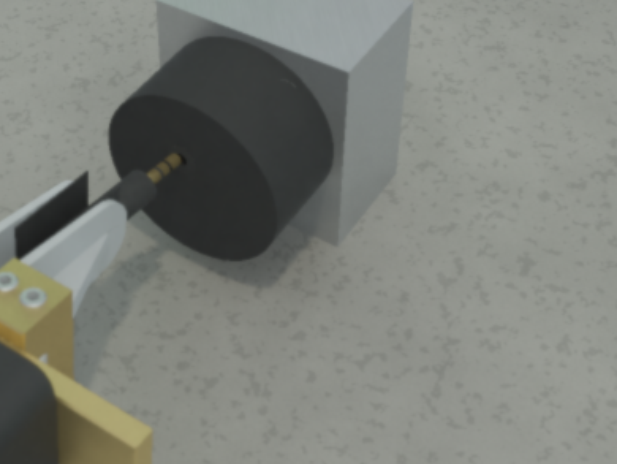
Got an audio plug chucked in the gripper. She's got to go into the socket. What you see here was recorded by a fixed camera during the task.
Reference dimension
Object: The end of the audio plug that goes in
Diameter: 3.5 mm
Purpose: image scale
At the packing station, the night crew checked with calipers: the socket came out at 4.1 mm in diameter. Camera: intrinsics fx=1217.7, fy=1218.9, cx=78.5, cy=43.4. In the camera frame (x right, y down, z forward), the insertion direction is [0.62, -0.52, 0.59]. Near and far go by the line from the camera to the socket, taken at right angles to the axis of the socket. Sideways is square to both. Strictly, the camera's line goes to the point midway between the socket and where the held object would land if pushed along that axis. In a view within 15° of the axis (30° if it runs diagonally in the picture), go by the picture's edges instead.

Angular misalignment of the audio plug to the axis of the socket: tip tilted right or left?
right
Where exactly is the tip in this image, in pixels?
(177, 157)
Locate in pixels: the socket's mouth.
(180, 159)
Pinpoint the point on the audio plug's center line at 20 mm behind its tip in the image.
(128, 196)
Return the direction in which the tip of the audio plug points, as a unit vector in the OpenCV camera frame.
[0.68, -0.45, 0.58]
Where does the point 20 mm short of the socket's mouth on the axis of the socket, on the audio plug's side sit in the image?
(137, 203)
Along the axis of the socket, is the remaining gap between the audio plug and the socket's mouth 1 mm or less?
yes
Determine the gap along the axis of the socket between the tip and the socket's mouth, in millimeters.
0 mm
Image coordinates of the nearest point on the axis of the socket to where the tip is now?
(180, 159)
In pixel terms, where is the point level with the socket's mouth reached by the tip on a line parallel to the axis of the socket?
(177, 157)
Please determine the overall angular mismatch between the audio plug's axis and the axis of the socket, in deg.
5°
